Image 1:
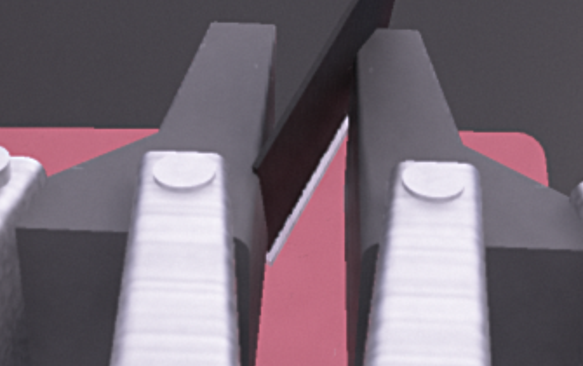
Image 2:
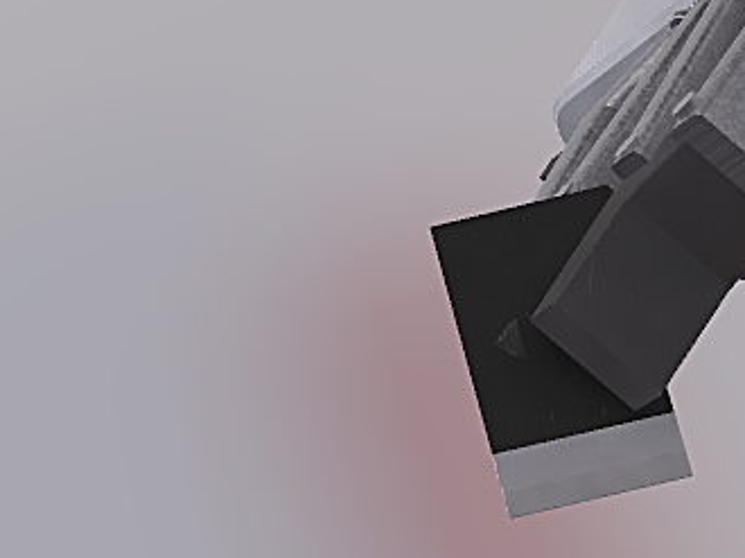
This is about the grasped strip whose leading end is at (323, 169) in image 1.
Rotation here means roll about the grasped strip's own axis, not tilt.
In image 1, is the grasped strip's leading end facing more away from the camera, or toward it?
away

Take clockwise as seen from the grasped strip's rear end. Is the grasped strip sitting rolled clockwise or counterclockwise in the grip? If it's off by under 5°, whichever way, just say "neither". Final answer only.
clockwise

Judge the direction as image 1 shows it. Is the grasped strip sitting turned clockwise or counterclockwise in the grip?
clockwise
